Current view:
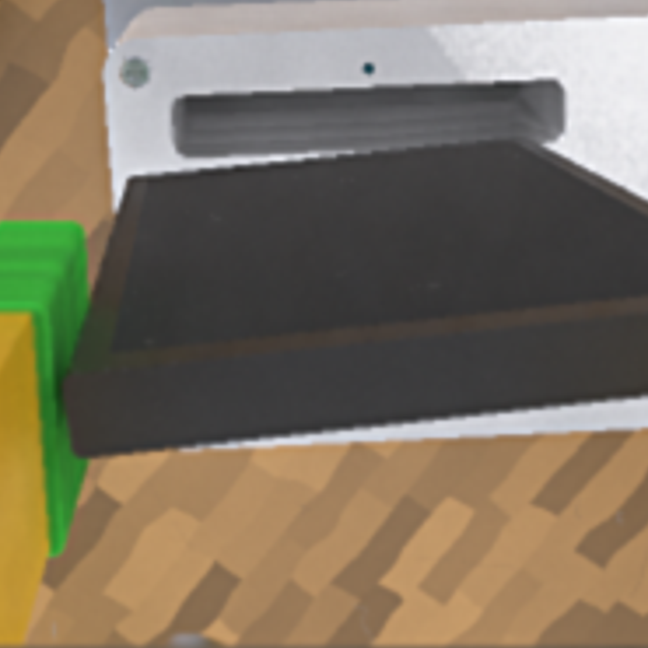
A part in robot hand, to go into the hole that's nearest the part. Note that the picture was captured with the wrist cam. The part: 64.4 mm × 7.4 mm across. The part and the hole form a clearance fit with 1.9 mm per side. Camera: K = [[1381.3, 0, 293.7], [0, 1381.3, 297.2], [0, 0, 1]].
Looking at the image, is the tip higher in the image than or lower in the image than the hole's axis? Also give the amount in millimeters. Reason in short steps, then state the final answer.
Tip at (330, 178), hole at (369, 119)
Gap along the axis ≈ 21.9 mm
Pushed straight in, it lands at (324, 150)
Its miss has a component of 30.7 px down in the image
Scale that way ≈ 5.7 px/mm
Offset = 30.7 / 5.7 = 5.4 mm
So: 5.4 mm lower
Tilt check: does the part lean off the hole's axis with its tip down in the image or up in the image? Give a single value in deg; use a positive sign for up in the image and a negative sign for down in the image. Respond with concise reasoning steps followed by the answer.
Tip at (330, 178)
50 mm back along its center line: (369, 239)
If it were straight, that would be at (353, 269)
The difference has a component of 29.9 px up in the image
At about 7.76 px/mm, that's 29.9 / 7.76 = 3.9 mm
Its tail end leans asin(3.9 / 50) = 4° that way, so its tip points down in the image
So: -4
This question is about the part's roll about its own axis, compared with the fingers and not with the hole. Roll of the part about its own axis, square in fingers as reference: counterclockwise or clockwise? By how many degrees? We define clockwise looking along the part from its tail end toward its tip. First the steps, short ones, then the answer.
Across its tip, its midline runs from (128, 199) to (530, 158)
Square in the fingers, that would run from (126, 180) to (531, 176)
So it's rolled about 5° counterclockwise
So: 5 degrees counterclockwise
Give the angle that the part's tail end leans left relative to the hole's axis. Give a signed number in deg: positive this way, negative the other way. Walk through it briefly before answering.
Tip at (330, 178)
50 mm back along its center line: (369, 239)
If it were straight, that would be at (353, 269)
The difference has a component of 16.3 px right
At about 8.06 px/mm, that's 16.3 / 8.06 = 2.0 mm
Its tail end leans asin(2.0 / 50) = 2° that way, so its tip points left
So: -2
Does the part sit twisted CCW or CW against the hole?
It sits twisted 3° CCW.
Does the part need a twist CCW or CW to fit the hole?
It needs a 3° twist CW.
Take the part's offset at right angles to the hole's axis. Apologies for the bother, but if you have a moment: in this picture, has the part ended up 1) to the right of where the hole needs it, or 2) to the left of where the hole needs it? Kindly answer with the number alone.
2
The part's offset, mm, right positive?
-7.9 mm
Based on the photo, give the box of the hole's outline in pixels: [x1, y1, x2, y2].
[170, 78, 566, 159]
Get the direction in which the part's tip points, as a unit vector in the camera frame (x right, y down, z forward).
[-0.07, -0.23, 0.97]
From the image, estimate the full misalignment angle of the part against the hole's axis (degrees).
5
